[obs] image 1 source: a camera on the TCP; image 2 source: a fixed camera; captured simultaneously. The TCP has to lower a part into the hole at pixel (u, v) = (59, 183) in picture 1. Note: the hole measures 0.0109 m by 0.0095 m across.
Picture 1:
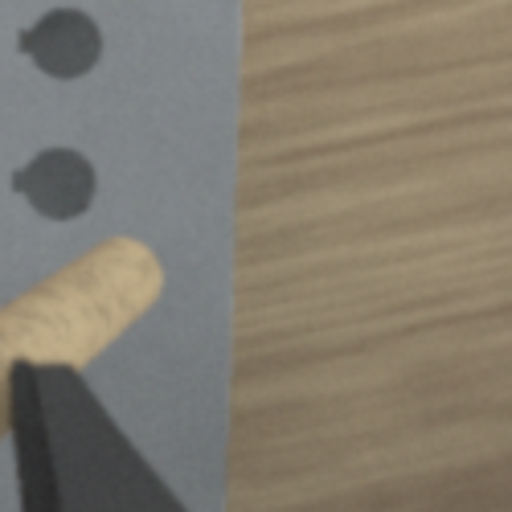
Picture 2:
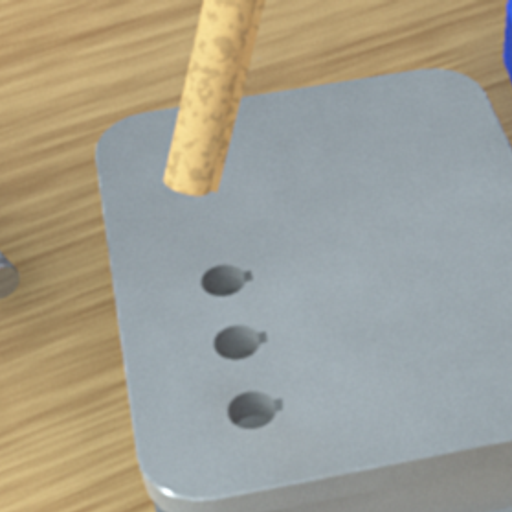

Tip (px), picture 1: (122, 276)
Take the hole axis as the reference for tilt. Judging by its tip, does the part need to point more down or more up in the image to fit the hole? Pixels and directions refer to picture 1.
down
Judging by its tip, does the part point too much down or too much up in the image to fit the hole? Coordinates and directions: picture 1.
up
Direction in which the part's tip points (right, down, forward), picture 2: [-0.30, 0.81, 0.50]
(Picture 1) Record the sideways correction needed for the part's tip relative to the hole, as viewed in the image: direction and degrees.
Left, 23°
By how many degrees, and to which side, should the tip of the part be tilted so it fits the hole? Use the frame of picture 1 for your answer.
23° to the left
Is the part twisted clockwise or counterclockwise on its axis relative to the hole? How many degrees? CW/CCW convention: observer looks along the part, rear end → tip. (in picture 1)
Counterclockwise, 3°
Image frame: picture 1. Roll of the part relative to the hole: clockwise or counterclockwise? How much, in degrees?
Counterclockwise, 3°
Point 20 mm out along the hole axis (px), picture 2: (225, 270)
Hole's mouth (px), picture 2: (237, 342)
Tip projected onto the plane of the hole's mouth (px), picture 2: (207, 301)
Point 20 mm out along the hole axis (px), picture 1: (77, 168)
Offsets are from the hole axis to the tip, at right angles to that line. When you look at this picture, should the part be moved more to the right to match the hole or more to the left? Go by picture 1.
left
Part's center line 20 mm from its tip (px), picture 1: (68, 318)
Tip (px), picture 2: (186, 185)
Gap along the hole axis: 31.0 mm
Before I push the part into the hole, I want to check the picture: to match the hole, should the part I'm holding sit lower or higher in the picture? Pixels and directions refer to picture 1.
higher
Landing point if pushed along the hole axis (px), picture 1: (87, 284)
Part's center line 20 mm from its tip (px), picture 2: (210, 83)
